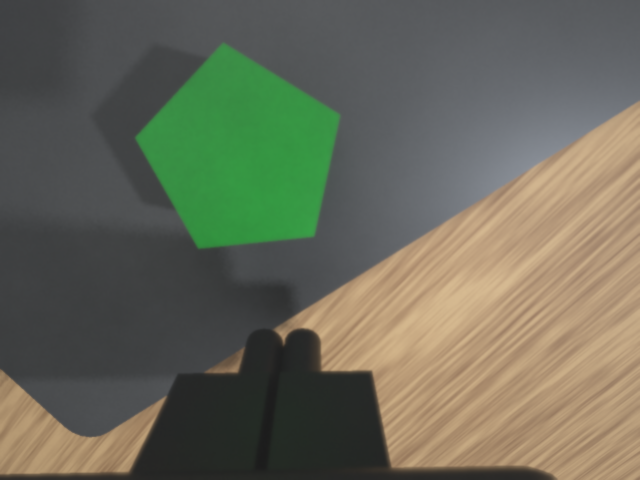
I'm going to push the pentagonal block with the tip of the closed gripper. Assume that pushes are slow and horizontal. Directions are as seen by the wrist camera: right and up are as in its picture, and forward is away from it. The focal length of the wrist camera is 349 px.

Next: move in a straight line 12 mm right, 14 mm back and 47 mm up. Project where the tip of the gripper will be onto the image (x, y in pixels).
[330, 171]

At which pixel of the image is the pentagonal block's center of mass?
[253, 157]

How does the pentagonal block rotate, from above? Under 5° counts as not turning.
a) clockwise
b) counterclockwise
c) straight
b
